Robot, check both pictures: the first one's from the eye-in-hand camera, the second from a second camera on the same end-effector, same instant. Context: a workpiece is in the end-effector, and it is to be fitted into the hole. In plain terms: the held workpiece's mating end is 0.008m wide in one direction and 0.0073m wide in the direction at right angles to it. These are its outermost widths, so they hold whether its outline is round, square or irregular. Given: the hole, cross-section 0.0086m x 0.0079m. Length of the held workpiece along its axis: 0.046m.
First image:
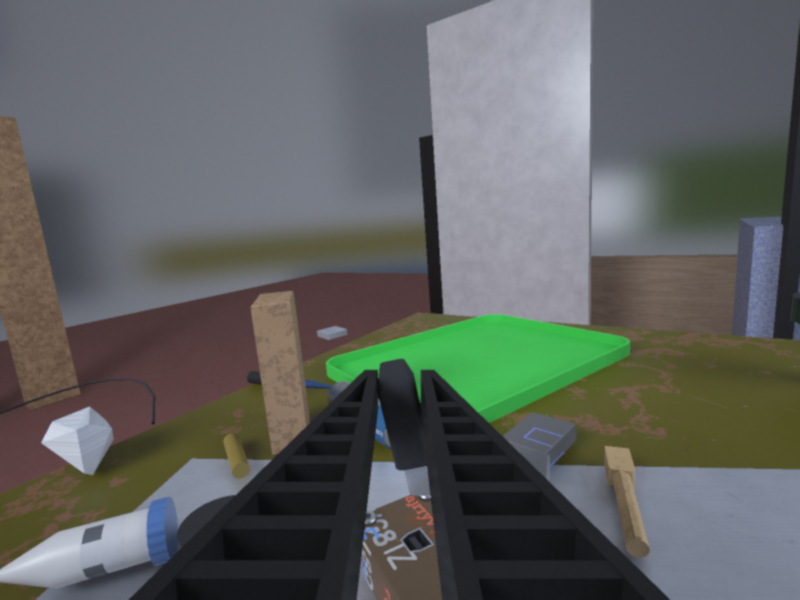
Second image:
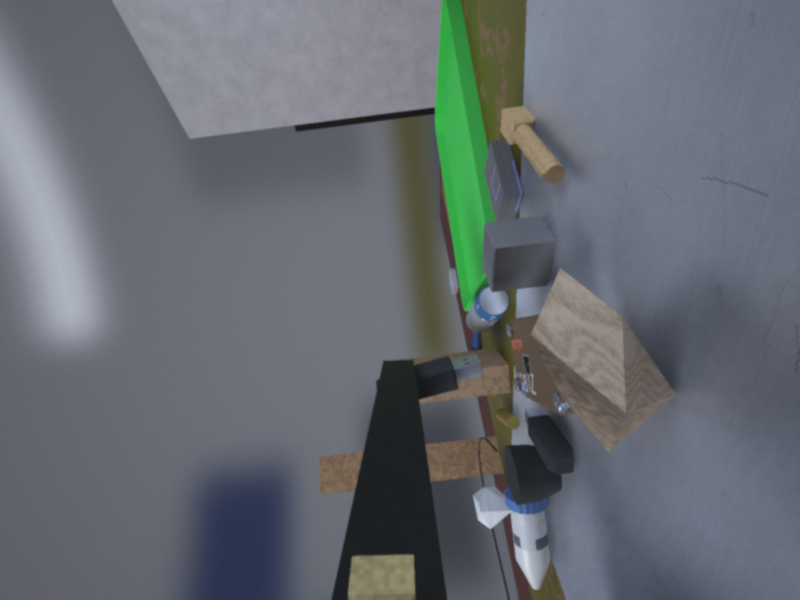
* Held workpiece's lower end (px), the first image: (420, 487)
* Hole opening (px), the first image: (415, 541)
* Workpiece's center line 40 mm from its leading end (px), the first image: (396, 383)
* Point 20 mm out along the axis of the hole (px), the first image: (411, 490)
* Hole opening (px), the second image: (527, 365)
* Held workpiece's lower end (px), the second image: (480, 365)
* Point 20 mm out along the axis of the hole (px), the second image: (482, 370)
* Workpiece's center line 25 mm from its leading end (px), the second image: (425, 379)
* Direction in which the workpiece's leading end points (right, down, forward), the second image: [0.97, -0.26, -0.01]
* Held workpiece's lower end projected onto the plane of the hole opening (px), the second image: (527, 359)
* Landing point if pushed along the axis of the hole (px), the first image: (424, 540)

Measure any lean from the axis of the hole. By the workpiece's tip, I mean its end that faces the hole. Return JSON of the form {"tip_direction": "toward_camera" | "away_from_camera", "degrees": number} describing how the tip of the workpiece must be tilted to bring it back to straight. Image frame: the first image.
{"tip_direction": "toward_camera", "degrees": 3}

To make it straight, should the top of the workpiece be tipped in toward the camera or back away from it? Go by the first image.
It should be tipped 3 degrees back away from the camera.

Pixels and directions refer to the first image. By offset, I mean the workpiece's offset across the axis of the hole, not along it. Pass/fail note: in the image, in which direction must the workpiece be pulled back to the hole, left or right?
Left

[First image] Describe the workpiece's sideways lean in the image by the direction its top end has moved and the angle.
Left, 7°

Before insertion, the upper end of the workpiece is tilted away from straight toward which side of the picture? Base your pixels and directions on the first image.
Left

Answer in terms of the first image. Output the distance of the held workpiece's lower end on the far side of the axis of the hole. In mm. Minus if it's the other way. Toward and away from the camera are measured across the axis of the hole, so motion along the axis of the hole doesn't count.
0

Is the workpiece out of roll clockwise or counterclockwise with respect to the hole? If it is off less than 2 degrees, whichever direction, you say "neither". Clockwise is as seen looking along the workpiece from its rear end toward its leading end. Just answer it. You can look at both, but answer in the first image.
Clockwise

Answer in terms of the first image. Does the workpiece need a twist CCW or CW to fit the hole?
It needs a 27° twist CCW.
